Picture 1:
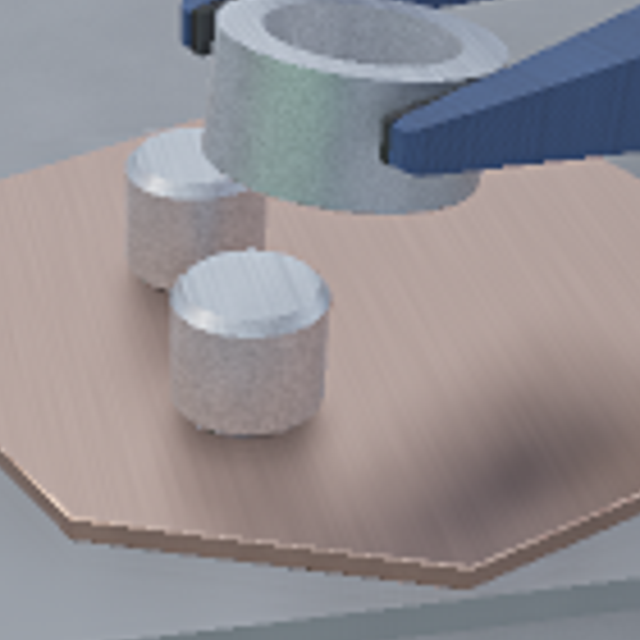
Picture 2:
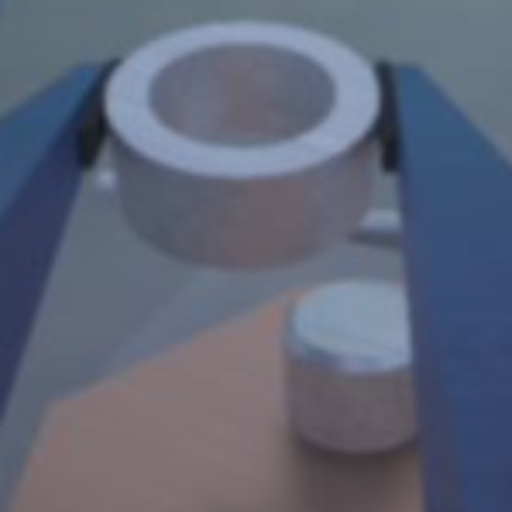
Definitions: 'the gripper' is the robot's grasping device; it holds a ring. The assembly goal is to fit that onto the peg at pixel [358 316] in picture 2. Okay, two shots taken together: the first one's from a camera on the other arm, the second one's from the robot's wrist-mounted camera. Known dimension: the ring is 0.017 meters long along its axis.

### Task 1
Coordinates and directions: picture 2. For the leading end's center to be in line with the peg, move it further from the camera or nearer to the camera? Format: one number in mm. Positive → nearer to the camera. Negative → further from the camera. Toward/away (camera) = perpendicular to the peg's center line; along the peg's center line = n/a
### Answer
-0.8
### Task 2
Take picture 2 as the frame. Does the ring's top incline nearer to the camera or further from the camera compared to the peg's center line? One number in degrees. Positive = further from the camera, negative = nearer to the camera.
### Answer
-9
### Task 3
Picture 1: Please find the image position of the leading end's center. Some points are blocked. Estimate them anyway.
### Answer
[339, 162]
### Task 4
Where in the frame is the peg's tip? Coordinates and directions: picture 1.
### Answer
[250, 283]
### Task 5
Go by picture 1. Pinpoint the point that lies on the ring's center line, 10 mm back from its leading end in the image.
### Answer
[352, 89]
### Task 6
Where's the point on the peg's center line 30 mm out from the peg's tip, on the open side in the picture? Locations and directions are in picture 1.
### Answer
[257, 97]
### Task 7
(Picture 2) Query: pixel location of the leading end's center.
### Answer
[244, 184]
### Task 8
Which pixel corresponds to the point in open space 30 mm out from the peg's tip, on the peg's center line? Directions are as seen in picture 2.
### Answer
[360, 161]
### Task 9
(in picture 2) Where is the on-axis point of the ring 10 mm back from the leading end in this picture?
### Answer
[243, 132]
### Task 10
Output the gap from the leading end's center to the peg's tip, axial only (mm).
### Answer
26.6
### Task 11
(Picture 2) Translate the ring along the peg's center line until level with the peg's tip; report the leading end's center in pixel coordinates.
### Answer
[250, 321]
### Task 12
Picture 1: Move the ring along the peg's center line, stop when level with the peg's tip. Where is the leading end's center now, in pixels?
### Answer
[327, 328]
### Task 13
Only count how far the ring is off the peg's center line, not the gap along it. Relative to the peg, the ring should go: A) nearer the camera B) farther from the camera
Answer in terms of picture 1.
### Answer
B
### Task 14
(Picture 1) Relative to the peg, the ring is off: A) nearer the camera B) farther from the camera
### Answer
A
